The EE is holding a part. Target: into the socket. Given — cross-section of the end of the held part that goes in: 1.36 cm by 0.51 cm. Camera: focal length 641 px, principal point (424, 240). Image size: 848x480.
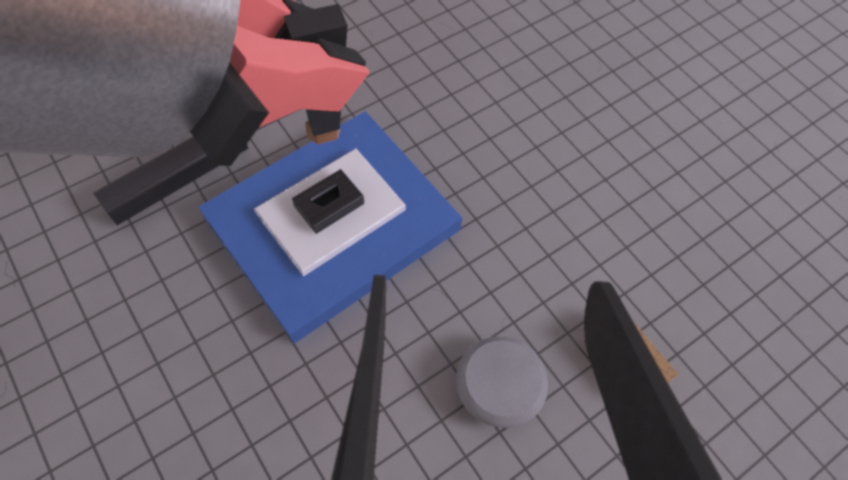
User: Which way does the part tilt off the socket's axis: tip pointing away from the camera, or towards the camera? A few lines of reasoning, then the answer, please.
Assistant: Tip at (325, 137)
50 mm back along its center line: (318, 52)
If it were straight, that would be at (311, 44)
The difference has a component of 7.9 px towards the camera
At about 2.33 px/mm, that's 7.9 / 2.33 = 3.4 mm
Its top leans asin(3.4 / 50) = 4° that way, so its tip points away from the camera
Answer: away
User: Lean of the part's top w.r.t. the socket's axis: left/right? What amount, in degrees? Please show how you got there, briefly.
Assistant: Tip at (325, 137)
50 mm back along its center line: (318, 52)
If it were straight, that would be at (311, 44)
The difference has a component of 5.4 px right
At about 3.12 px/mm, that's 5.4 / 3.12 = 1.7 mm
Its top leans asin(1.7 / 50) = 2° that way, so its tip points left
Answer: right, 2°
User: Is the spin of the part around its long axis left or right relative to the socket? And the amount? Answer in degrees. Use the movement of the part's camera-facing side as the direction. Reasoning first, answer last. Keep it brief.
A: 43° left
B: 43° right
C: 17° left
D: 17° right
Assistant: Across its tip, its midline runs from (309, 141) to (340, 132)
Matched to the socket, that would run from (311, 144) to (338, 129)
So it's rolled about 17° left
Answer: C
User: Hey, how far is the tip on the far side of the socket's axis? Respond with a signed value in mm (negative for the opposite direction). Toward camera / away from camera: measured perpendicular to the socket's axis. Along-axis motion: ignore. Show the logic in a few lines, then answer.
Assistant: Tip at (325, 137), socket at (327, 196)
Gap along the axis ≈ 42.2 mm
Pushed straight in, it lands at (333, 192)
Its miss has a component of 2.7 px away from the camera
Scale that way ≈ 1.9 px/mm
Offset = 2.7 / 1.9 = 1.4 mm
Answer: 1.4
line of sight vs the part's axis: 33°
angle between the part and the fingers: 44°
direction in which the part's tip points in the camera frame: [-0.10, 0.40, 0.91]
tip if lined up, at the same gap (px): (318, 140)
